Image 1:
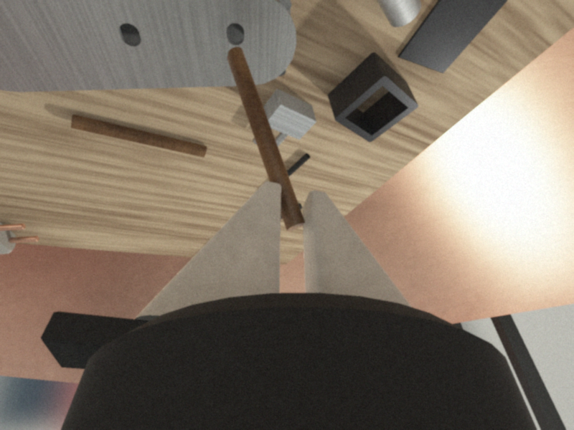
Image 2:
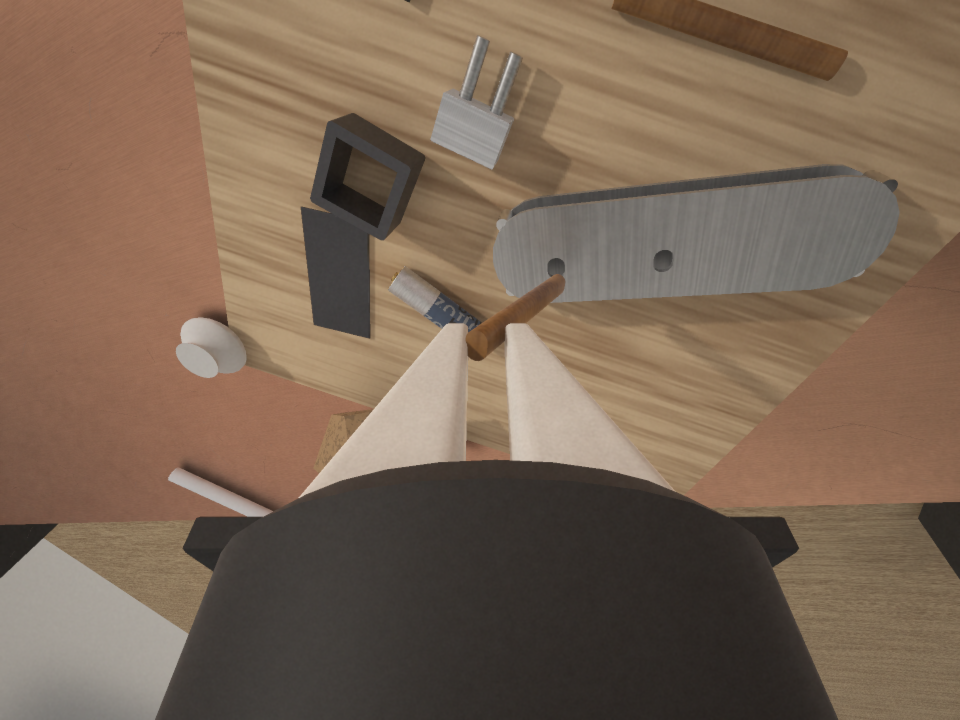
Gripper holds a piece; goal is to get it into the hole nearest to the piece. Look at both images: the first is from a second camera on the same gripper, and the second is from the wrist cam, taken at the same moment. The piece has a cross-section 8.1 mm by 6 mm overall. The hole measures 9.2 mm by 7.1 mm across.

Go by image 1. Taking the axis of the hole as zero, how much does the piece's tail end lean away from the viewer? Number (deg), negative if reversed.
+16

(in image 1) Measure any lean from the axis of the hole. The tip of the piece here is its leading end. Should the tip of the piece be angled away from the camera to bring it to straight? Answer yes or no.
yes
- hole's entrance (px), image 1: [235, 34]
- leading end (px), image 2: [557, 284]
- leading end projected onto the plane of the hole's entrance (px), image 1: [232, 34]

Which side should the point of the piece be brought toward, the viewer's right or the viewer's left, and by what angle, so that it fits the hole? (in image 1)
The viewer's right, 11°
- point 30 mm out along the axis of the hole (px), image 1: [240, 82]
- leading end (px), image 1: [235, 55]
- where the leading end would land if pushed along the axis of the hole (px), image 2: [558, 268]

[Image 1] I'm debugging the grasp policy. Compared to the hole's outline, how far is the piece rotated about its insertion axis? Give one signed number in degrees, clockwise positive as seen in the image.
10°
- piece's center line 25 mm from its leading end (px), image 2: [536, 300]
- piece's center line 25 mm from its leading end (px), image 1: [254, 110]
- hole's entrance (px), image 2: [556, 268]

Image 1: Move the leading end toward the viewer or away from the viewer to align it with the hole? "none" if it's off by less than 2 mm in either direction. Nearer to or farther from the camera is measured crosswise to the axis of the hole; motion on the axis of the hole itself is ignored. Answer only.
none
